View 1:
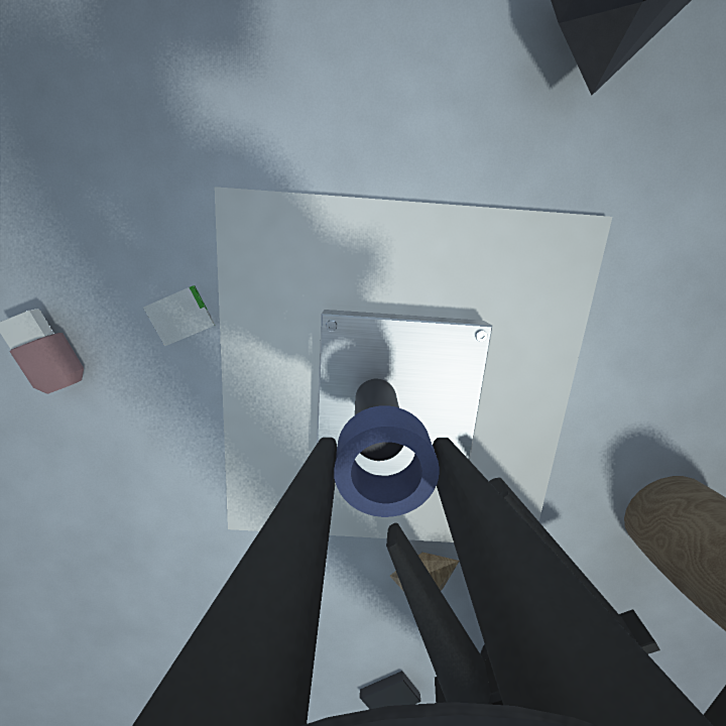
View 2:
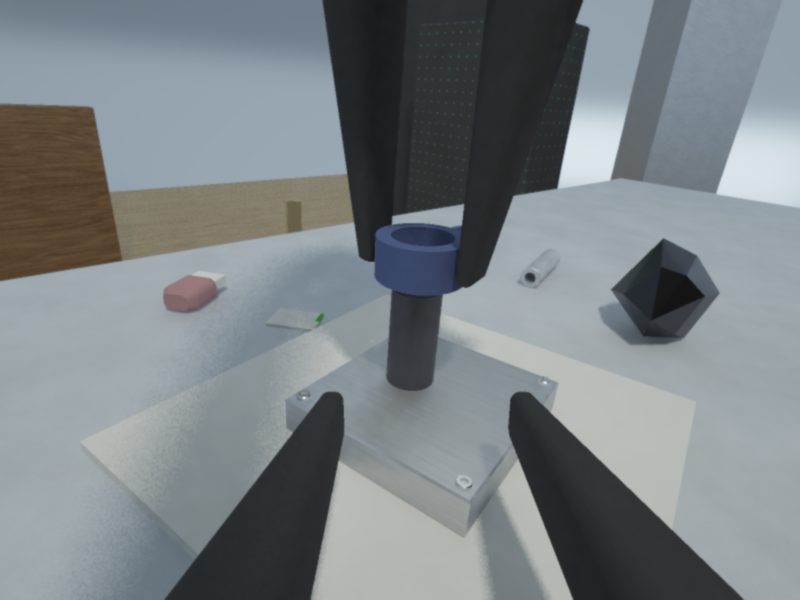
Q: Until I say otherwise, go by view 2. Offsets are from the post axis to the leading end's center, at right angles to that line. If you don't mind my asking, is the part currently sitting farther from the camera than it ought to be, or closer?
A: closer

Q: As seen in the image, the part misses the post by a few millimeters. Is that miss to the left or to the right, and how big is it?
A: To the right, 0.7 mm

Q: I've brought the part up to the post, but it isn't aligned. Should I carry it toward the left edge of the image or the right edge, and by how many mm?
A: The left edge, 0.7 mm
